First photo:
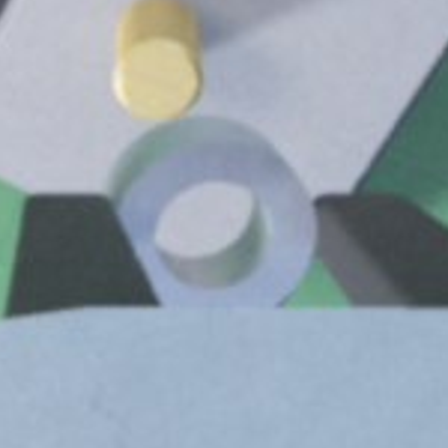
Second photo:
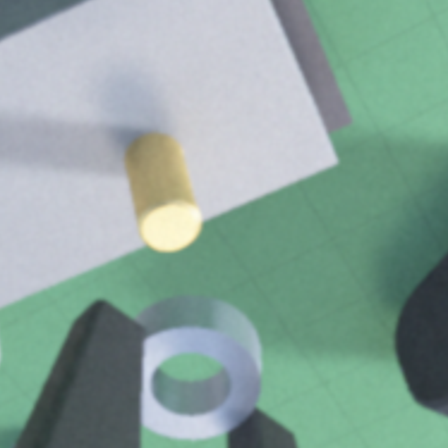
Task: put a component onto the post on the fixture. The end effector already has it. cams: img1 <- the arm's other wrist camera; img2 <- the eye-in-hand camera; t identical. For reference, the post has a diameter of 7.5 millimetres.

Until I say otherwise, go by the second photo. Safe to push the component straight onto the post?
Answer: Not yet. Tilt the component's tail end 8° to the right and 8° away from the viewer, pivoting on its leading end. Shift the component 1 mm to the right and 3 mm away from the viewer. Then push it straight on.
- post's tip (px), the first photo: [158, 82]
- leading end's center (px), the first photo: [195, 205]
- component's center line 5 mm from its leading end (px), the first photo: [210, 231]
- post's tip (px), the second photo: [169, 228]
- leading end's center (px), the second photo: [190, 349]
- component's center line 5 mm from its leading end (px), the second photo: [190, 379]
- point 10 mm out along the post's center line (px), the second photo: [182, 282]
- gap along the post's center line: 24 mm
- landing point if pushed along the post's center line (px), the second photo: [159, 210]
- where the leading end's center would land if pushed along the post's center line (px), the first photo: [190, 97]
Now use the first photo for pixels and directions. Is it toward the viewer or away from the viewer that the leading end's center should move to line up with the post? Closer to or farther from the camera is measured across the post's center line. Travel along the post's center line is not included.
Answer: toward
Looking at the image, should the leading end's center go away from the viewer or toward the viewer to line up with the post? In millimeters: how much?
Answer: toward, 1 mm
